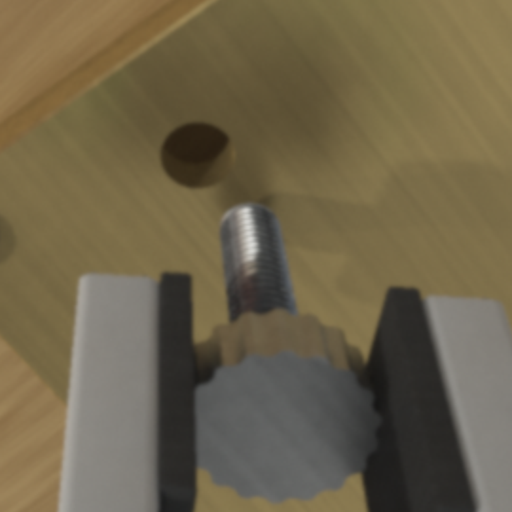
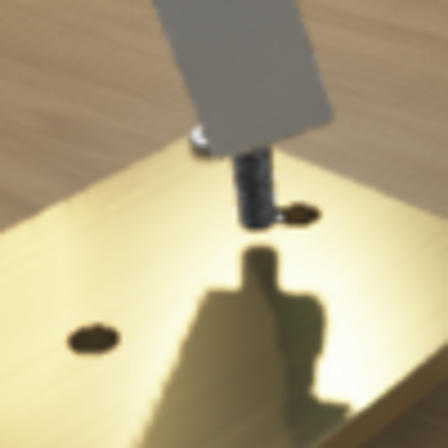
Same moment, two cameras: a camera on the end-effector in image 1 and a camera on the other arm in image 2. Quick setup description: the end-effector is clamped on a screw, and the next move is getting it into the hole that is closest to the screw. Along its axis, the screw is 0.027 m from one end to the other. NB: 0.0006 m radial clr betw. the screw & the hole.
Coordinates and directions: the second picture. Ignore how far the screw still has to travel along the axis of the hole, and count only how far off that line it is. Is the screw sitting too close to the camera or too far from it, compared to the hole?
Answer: Too close

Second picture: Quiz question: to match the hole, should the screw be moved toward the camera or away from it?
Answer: Away from it

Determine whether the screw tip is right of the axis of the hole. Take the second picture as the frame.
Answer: No

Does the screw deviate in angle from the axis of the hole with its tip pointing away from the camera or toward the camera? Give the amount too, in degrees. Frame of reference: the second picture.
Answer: 0°
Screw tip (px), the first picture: [249, 227]
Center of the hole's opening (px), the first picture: [197, 155]
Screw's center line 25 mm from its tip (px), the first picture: [278, 413]
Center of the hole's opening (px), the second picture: [297, 215]
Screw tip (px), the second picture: [258, 223]
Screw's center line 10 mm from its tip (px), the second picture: [251, 161]
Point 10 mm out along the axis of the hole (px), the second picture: [294, 155]
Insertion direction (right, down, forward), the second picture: [0.09, 0.94, 0.34]
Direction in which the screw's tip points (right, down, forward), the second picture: [0.13, 0.93, 0.34]
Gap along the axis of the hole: 2.8 mm
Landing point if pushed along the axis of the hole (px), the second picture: [259, 240]
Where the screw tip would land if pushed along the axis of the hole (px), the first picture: [246, 213]
